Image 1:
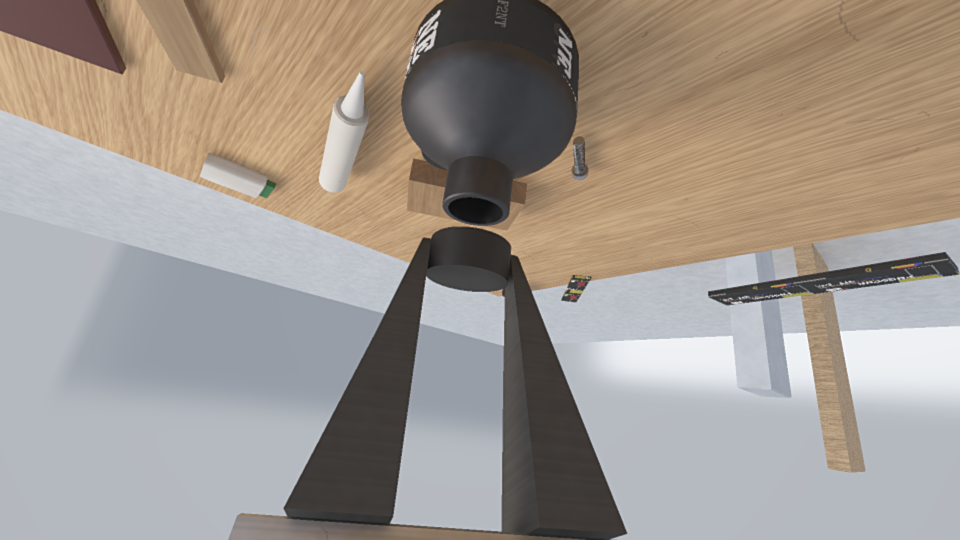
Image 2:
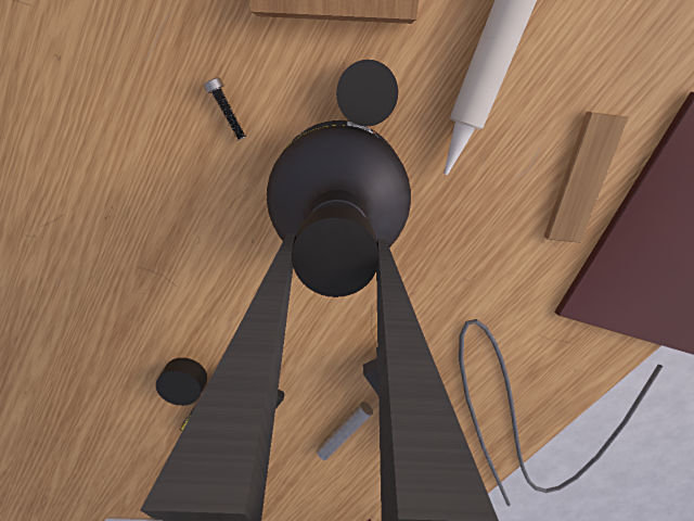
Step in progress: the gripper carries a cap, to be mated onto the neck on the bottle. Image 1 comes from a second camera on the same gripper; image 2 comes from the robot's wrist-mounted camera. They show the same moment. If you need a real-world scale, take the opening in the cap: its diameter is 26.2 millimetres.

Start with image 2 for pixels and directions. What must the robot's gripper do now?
It's lined up and straight, so guide it straight on.
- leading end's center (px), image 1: [471, 243]
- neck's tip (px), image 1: [475, 211]
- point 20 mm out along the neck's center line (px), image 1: [468, 260]
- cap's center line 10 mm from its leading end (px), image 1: [467, 269]
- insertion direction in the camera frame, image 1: [0.12, -0.94, 0.33]
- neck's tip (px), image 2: [337, 231]
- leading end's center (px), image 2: [336, 243]
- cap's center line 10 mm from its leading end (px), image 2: [335, 254]
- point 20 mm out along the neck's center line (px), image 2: [336, 250]
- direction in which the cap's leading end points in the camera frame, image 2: [0.00, -0.41, 0.91]
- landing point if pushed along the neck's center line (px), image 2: [337, 231]
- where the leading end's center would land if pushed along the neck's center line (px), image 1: [475, 211]
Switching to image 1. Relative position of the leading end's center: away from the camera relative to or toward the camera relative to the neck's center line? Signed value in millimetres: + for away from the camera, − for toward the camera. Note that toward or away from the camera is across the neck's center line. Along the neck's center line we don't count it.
0.0
